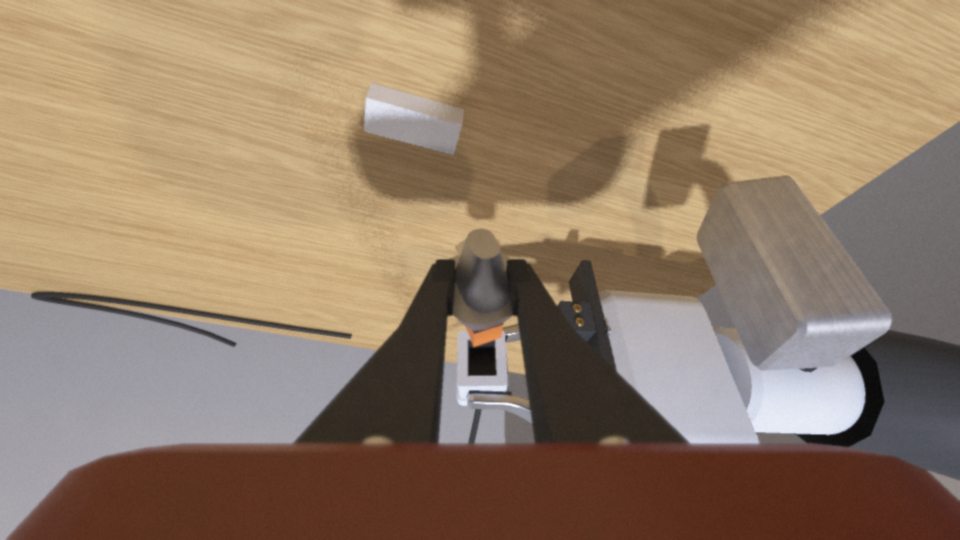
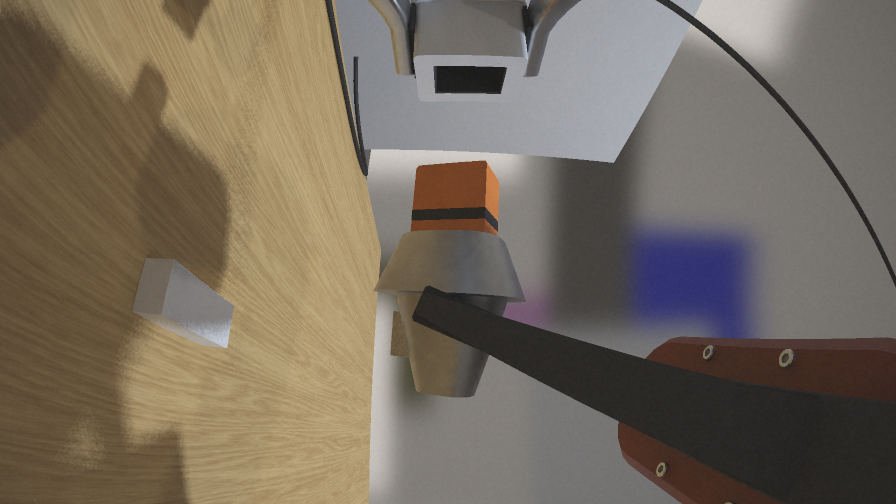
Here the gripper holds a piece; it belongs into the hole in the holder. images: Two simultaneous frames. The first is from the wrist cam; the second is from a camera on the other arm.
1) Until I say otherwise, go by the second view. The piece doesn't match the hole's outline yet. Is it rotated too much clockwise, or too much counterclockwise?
It's rotated too much counterclockwise.
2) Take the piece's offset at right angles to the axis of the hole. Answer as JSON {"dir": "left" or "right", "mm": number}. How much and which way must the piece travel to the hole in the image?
{"dir": "right", "mm": 2.8}
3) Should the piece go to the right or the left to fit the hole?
It should go to the right.
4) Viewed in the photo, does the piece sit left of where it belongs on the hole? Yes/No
Yes
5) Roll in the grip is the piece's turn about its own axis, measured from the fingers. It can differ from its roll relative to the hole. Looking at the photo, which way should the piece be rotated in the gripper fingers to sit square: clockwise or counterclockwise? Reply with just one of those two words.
clockwise
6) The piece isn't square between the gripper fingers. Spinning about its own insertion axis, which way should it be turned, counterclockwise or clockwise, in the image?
clockwise
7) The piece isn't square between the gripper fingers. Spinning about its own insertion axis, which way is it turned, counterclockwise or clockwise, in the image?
counterclockwise
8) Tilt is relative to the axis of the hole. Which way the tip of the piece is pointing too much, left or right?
It points too much to the right.
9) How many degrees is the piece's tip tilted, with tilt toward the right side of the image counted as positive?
4°
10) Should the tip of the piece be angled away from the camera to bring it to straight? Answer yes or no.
no
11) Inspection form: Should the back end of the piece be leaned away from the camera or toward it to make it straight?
The back end should be leaned 3° away from the camera.
